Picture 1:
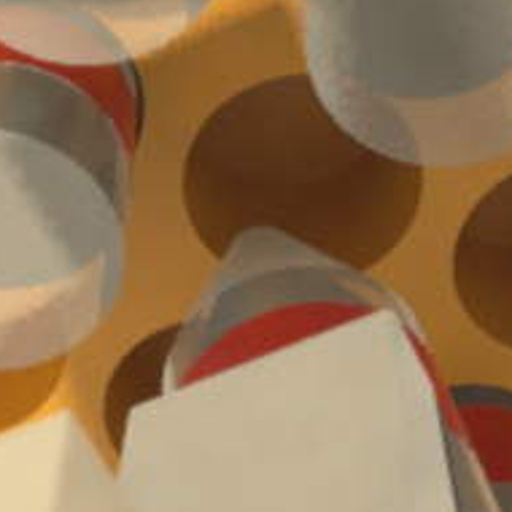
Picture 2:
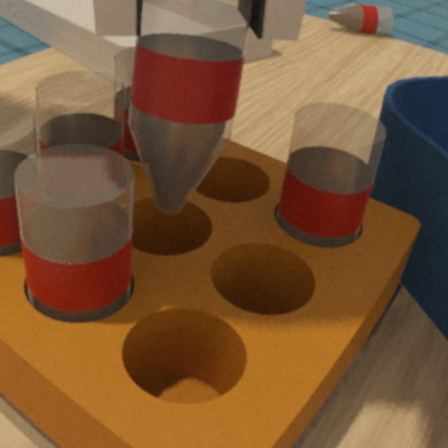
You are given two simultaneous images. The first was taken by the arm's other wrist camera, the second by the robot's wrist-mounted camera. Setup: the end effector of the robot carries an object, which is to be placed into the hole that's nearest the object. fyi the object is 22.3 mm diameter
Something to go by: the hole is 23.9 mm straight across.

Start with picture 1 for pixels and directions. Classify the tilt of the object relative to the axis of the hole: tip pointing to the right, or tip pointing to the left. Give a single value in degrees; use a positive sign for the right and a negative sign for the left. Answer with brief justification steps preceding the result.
Tip at (259, 250)
10 mm back along its center line: (276, 310)
If it were straight, that would be at (263, 308)
The difference has a component of 12.5 px to the right
At about 11.26 px/mm, that's 12.5 / 11.26 = 1.1 mm
Its rear end leans asin(1.1 / 10) = 6° that way, so its tip points to the left
Final answer: -6

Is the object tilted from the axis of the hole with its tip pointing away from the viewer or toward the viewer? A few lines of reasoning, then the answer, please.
Tip at (259, 250)
10 mm back along its center line: (276, 310)
If it were straight, that would be at (263, 308)
The difference has a component of 4.2 px away from the viewer
At about 9.51 px/mm, that's 4.2 / 9.51 = 0.4 mm
Its rear end leans asin(0.4 / 10) = 2° that way, so its tip points toward the viewer
Final answer: toward

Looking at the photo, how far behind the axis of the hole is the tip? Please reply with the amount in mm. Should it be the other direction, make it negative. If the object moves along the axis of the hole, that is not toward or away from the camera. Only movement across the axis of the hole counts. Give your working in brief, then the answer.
Picture 1: tip at (259, 250), hole at (303, 184)
Picture 2: tip at (168, 208), hole at (163, 224)
Let g be the gap along the axis, d the offset away from picture 1's camera, and s the offset to the right in picture 1
s ≈ -4.9 mm
In picture 1 it looks 5.6 mm out along the axis: 0.47 g + 0.88 d + 0.03 s = 5.6
In picture 2 it looks 3.7 mm out along the axis: 0.8 g - 0.13 d + 0.59 s = 3.7
Solving: g = 8.6 mm, d = 2.0 mm
Final answer: +2.0
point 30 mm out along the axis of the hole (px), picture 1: (326, 357)
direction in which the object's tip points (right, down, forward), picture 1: [-0.14, -0.48, 0.87]
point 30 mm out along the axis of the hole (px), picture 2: (170, 113)
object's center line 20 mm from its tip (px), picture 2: (180, 127)
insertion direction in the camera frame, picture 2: [0.00, 0.86, 0.51]
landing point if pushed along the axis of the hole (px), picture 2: (166, 237)
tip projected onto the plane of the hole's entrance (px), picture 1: (255, 207)
